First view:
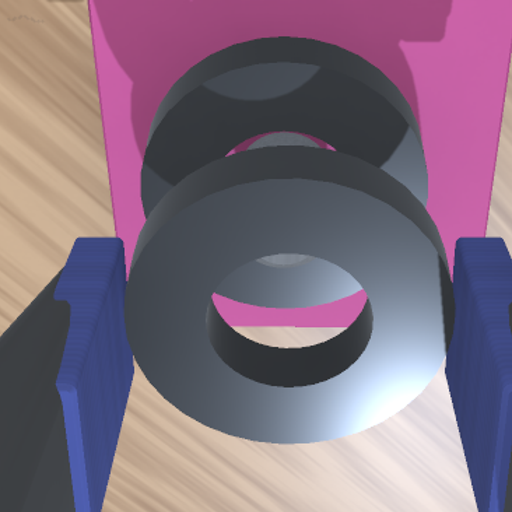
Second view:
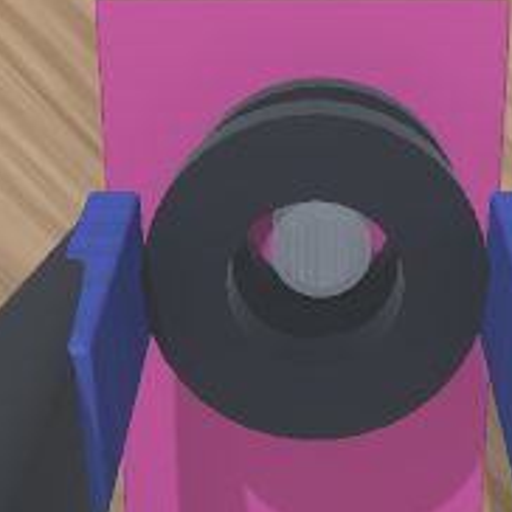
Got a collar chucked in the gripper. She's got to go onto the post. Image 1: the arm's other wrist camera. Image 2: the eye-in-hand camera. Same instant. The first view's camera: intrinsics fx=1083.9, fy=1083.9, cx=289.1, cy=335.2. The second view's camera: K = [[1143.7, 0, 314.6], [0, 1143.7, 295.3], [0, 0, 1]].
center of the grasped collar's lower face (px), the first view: (289, 285)
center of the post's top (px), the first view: (283, 236)
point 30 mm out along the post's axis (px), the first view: (280, 390)
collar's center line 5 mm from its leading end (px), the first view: (289, 308)
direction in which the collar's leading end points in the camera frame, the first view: [0.00, -0.61, 0.79]
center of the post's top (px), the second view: (321, 253)
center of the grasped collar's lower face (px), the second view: (315, 263)
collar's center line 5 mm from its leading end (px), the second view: (315, 277)
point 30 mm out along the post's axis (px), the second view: (324, 338)
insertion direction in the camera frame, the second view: [-0.01, -0.33, 0.94]
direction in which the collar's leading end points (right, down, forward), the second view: [0.00, -0.36, 0.93]
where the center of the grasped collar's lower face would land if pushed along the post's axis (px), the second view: (314, 242)
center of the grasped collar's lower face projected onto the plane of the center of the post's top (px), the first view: (290, 246)

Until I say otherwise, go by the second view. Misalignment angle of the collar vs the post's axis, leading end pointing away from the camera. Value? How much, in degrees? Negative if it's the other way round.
-2

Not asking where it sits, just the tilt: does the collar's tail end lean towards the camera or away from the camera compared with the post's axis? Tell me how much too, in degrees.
2° away

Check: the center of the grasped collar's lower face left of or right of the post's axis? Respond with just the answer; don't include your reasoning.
left

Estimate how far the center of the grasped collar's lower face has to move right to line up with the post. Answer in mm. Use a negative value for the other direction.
0.8

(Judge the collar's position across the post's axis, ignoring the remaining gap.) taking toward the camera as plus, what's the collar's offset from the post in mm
+1.6 mm

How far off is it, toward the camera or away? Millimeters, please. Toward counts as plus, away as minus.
+1.6 mm

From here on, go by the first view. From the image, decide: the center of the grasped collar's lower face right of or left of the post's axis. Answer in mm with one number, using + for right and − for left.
0.9

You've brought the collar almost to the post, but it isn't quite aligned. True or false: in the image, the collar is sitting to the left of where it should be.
False

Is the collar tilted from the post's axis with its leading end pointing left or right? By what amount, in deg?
0°
